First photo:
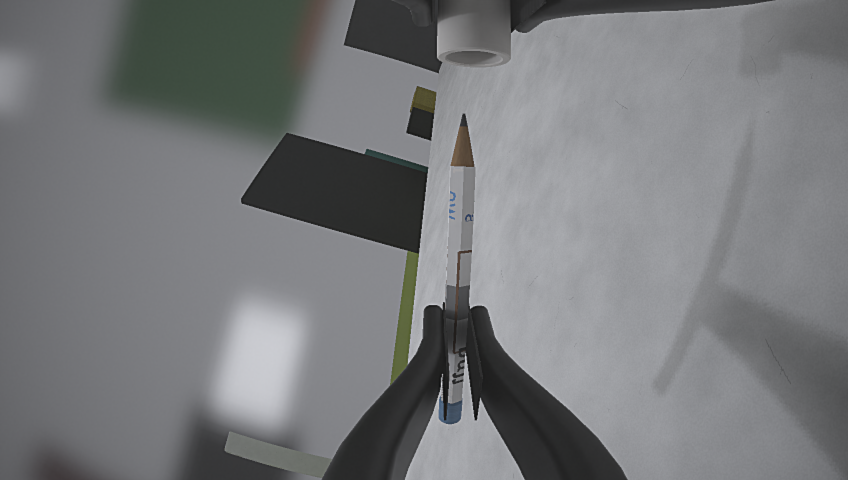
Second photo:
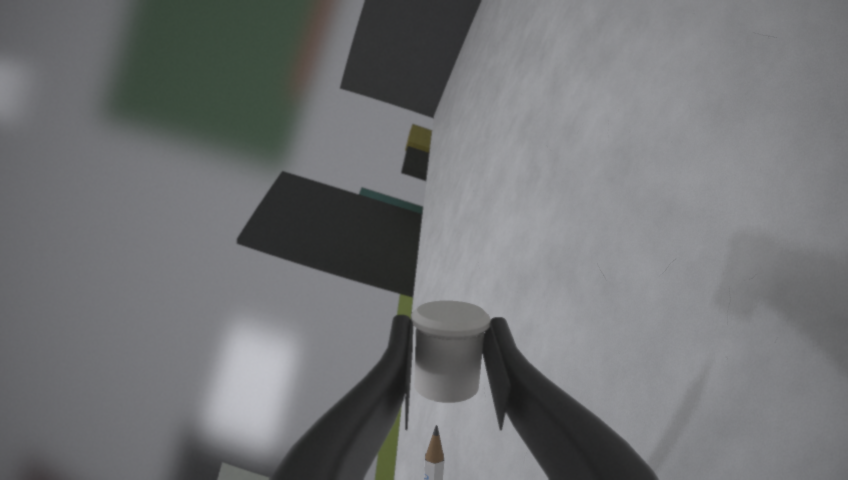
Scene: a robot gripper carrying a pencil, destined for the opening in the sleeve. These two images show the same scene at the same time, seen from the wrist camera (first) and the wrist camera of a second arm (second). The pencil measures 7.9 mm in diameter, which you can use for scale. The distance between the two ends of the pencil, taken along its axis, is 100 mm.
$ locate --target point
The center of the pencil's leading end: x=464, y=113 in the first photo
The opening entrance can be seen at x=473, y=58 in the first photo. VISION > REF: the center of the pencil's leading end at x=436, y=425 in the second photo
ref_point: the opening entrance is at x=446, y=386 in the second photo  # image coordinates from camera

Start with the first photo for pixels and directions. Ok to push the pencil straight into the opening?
Yes. It's lined up and straight, so slide it straight in.
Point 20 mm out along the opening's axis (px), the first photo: x=472, y=127
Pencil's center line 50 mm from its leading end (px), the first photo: x=457, y=287
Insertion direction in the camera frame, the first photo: [0.03, -0.98, -0.20]
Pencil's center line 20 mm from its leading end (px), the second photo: x=434, y=467
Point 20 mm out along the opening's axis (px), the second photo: x=443, y=434
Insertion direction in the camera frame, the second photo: [0.04, -0.99, -0.13]
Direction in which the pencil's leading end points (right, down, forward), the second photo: [0.04, -0.99, -0.13]
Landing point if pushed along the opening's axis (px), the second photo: x=438, y=386
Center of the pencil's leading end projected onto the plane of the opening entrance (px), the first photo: x=465, y=58
